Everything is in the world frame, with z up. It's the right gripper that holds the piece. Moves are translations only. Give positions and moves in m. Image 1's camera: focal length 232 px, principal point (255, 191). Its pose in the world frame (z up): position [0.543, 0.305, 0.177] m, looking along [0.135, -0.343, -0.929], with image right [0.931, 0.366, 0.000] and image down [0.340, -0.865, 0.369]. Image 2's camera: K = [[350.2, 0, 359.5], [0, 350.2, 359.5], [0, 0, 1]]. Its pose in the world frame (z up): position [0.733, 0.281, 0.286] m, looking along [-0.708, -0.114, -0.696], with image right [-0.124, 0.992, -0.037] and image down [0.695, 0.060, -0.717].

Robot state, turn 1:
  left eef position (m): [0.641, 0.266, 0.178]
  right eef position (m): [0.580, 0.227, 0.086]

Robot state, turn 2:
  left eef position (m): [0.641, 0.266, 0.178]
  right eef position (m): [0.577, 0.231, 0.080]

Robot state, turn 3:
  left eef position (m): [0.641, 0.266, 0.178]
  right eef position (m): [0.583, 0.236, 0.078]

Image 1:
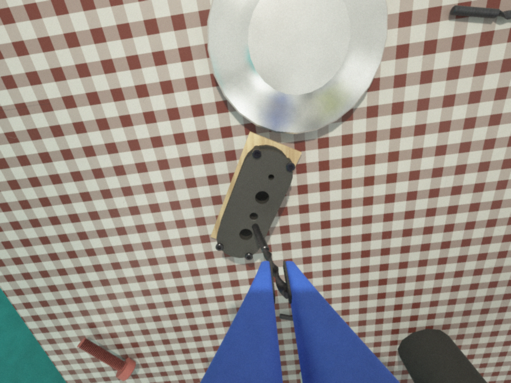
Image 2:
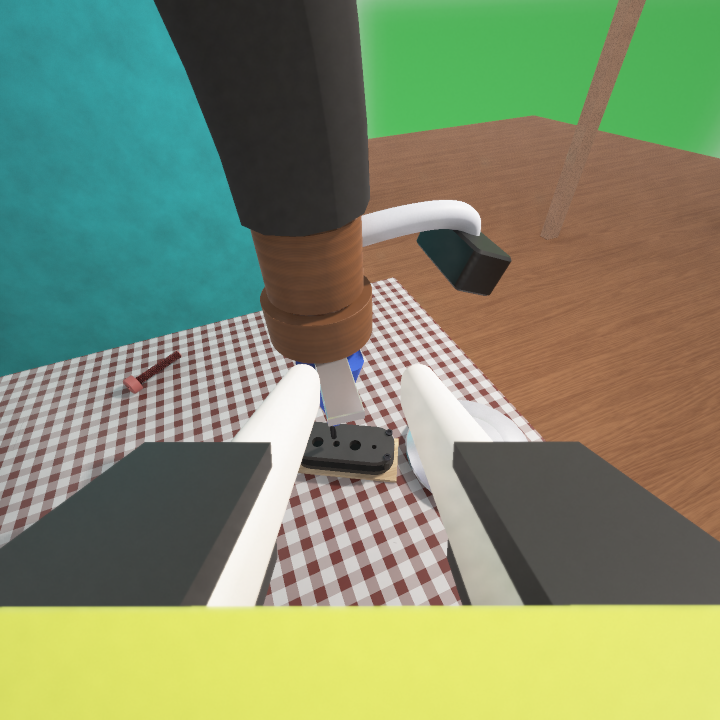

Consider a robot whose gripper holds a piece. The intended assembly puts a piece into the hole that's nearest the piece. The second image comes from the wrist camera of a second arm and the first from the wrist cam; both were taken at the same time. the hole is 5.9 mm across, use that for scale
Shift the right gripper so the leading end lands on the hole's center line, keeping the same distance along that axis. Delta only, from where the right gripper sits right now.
[-0.001, 0.001, 0.000]
